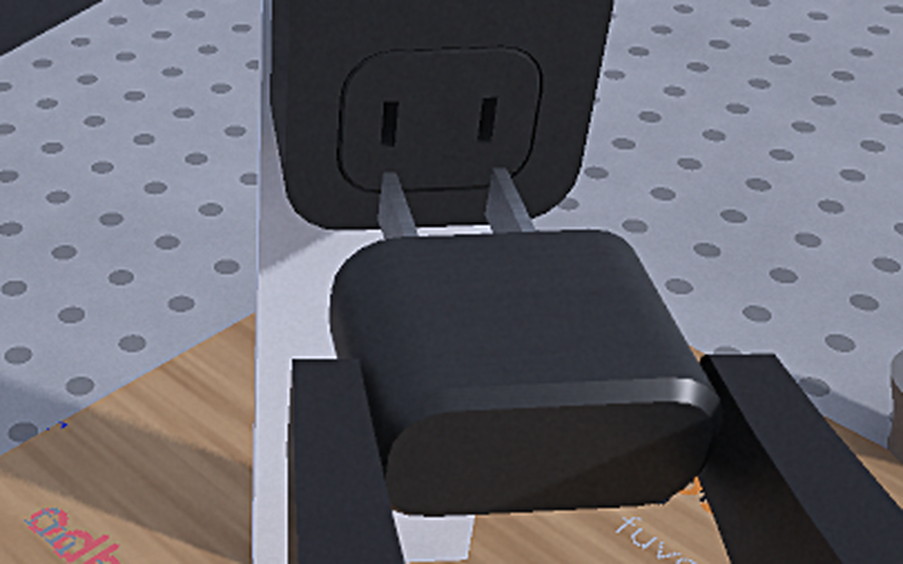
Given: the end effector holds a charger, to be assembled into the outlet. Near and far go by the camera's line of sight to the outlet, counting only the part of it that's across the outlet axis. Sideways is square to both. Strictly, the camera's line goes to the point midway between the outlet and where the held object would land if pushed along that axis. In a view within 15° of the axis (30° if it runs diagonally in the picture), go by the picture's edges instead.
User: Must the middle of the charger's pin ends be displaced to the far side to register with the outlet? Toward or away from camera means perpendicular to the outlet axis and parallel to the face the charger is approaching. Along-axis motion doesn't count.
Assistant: yes
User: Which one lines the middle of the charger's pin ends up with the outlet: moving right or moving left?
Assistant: right
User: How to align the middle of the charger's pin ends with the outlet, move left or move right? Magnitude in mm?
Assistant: 3 mm right
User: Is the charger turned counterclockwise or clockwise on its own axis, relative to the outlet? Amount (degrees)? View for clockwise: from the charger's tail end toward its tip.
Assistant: 1° clockwise
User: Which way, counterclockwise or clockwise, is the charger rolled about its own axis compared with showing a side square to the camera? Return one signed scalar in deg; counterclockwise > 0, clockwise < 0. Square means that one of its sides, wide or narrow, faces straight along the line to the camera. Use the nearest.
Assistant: -25
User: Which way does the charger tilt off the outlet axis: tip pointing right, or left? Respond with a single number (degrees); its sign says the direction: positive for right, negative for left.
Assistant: -1
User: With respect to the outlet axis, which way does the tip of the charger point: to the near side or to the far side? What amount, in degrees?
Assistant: 1° to the near side
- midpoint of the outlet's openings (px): [438, 122]
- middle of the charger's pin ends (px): [440, 192]
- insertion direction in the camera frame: [-0.03, -0.65, 0.76]
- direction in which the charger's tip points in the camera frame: [-0.06, -0.65, 0.76]
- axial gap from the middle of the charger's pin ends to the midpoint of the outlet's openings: 21 mm
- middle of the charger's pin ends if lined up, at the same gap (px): [471, 210]
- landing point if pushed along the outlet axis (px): [409, 105]
